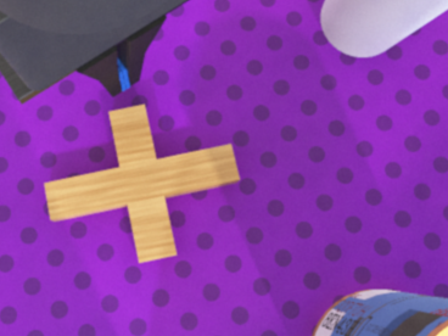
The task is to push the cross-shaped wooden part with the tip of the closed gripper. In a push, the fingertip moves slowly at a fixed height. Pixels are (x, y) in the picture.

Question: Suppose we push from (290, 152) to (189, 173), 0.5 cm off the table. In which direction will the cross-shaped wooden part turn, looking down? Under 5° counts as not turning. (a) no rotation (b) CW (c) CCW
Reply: a
